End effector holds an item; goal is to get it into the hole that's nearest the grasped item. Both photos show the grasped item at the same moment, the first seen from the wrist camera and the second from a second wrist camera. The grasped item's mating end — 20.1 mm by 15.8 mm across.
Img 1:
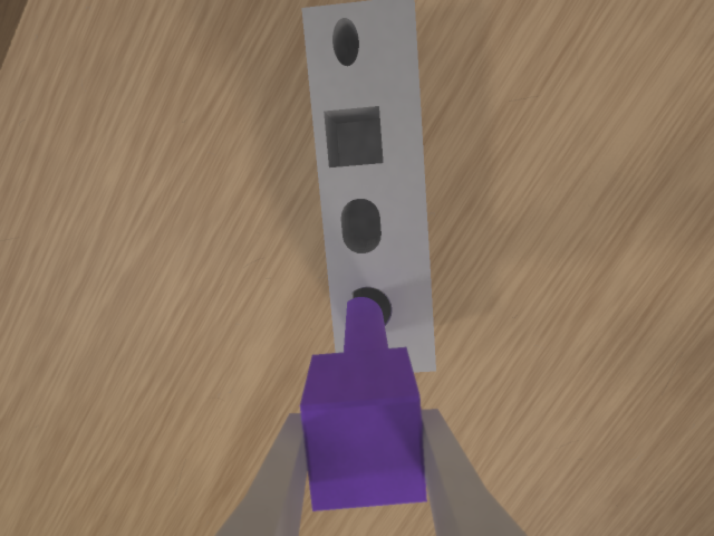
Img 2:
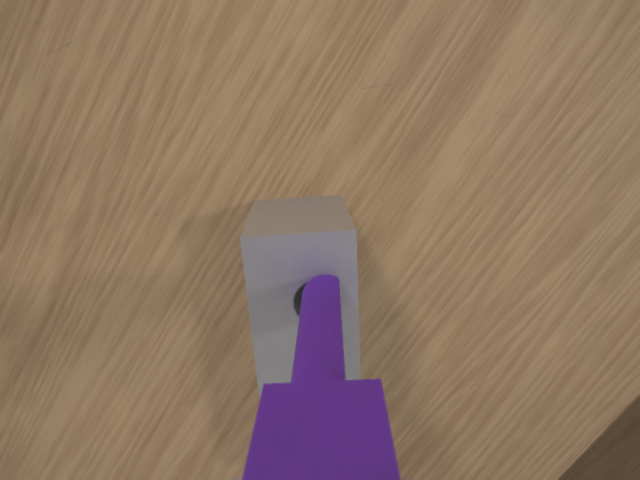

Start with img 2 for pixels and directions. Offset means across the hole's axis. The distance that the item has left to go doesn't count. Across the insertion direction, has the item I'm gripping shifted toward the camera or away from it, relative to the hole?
It has shifted toward the camera.

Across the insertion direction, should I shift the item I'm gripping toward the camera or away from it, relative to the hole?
I should shift it away from the camera.

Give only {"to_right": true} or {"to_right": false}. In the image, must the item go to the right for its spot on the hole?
{"to_right": false}

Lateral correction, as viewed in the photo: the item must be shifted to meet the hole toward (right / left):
Left

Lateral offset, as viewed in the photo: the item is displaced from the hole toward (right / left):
Right

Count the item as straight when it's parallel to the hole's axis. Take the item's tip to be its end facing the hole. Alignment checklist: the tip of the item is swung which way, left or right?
right

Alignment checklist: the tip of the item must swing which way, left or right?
left
